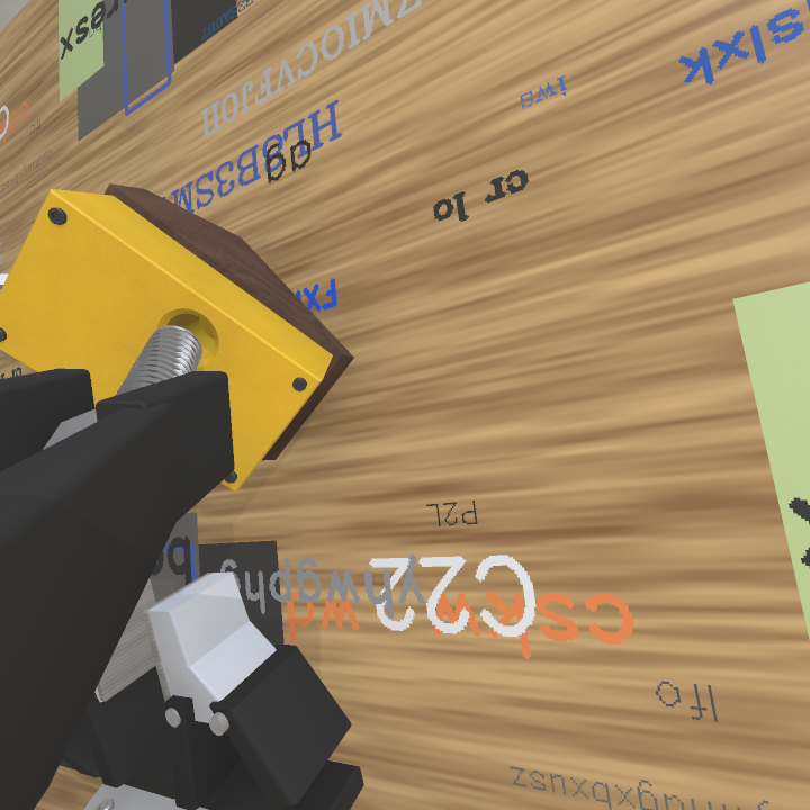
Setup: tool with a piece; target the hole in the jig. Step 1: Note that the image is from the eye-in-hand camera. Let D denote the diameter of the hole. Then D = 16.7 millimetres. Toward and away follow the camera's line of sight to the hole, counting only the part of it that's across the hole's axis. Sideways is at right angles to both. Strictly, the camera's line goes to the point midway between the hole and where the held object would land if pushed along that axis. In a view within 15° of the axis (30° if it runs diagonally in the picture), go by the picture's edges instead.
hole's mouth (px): (187, 339)
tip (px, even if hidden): (177, 345)
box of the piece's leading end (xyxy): [152, 326, 201, 364]
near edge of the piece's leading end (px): (195, 336)
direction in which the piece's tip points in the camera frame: [-0.11, -0.62, 0.77]
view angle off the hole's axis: 26 degrees
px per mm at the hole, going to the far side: 2.8
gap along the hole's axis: 8.4 mm
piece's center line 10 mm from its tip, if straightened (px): (163, 353)
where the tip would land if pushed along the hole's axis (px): (187, 340)
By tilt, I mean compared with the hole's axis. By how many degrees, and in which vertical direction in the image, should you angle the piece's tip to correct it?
18° down
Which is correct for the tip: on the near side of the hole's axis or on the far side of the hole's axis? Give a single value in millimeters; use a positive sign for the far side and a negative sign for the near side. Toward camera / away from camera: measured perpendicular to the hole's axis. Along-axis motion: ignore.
+0.2
